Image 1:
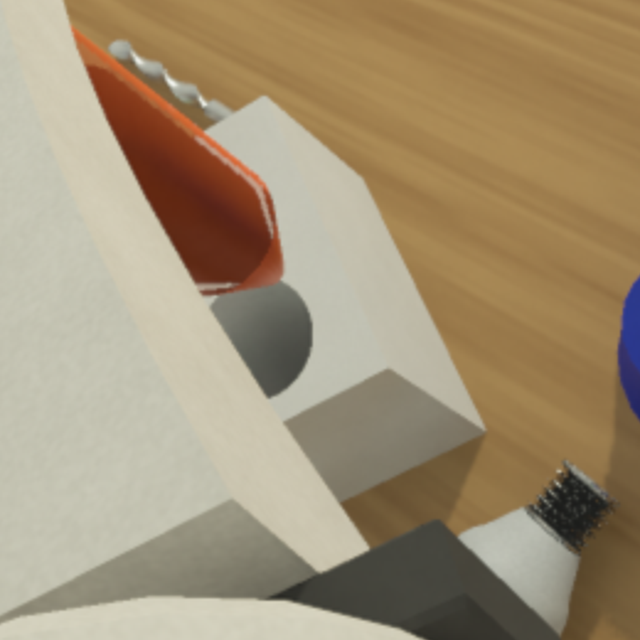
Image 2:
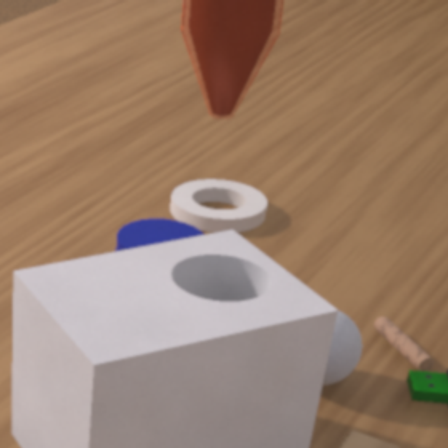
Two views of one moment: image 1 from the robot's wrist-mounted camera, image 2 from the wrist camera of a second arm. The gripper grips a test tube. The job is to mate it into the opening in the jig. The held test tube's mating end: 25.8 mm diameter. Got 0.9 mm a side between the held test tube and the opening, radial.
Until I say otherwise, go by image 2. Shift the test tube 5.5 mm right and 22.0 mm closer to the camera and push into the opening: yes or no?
Yes. It's already straight, so go ahead.
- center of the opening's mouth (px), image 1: (254, 337)
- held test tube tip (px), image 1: (269, 269)
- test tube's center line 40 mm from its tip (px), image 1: (163, 193)
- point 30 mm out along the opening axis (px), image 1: (187, 297)
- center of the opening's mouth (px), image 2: (220, 277)
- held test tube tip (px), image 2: (221, 115)
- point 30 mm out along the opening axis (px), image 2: (234, 177)
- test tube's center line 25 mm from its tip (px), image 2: (230, 23)
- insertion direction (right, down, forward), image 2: [0.00, 0.83, 0.56]
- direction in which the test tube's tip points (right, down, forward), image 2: [0.03, 0.82, 0.57]
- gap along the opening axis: 38.6 mm
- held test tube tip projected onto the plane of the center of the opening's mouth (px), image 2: (205, 240)
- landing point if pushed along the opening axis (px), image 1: (352, 325)
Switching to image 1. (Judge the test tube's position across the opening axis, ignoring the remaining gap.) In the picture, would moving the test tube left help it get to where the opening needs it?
Yes
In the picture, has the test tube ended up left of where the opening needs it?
No
